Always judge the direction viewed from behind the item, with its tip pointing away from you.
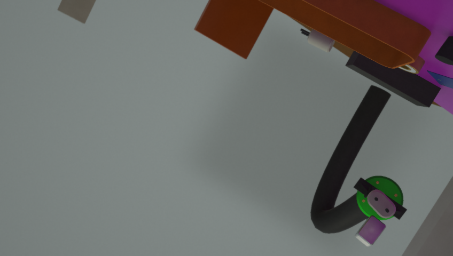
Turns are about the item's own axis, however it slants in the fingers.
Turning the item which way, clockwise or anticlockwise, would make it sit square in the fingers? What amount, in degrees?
12.0 degrees clockwise
